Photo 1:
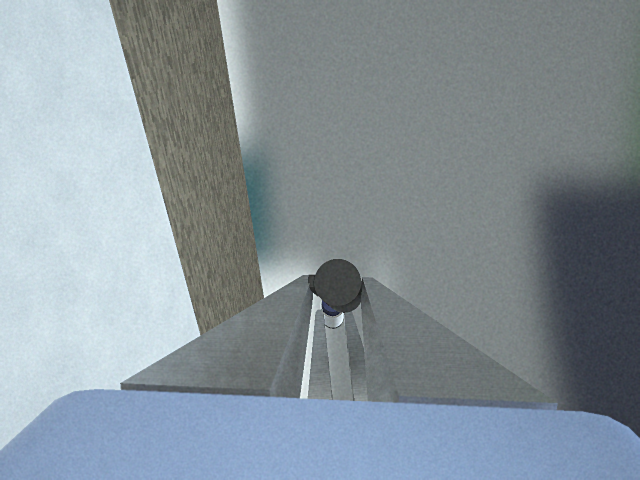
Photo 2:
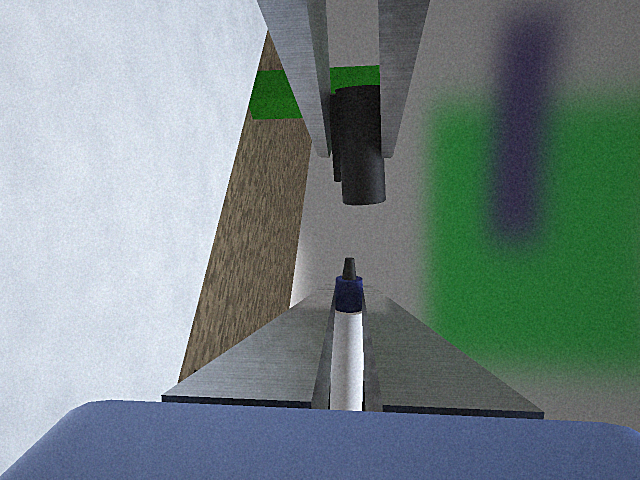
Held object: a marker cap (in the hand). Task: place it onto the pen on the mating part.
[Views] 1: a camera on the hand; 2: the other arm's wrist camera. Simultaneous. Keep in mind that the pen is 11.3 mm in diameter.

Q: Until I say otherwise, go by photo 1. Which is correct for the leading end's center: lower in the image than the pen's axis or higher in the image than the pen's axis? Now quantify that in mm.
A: lower, 2.0 mm

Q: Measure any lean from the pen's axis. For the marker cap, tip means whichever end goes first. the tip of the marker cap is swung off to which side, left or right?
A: right

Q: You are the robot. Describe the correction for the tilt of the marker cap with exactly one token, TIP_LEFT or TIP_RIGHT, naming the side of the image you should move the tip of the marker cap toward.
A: TIP_LEFT

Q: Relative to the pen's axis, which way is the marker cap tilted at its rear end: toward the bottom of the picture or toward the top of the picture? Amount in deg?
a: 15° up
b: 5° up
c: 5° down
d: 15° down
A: c

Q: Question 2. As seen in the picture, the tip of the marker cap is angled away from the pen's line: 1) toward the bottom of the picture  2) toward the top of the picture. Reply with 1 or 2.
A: 2
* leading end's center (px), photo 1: (344, 294)
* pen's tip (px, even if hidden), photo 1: (332, 298)
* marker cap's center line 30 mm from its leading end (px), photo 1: (339, 285)
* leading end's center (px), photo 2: (364, 201)
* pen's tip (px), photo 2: (349, 258)
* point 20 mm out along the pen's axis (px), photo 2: (350, 205)
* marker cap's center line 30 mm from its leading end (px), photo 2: (359, 115)
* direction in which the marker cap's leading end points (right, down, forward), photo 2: [0.08, 0.97, 0.24]
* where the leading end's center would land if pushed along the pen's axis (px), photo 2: (362, 260)
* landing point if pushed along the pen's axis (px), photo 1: (343, 302)

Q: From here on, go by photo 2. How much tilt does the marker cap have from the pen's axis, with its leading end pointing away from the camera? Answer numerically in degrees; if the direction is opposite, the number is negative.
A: 4

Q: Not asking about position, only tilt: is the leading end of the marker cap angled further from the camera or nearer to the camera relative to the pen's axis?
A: further
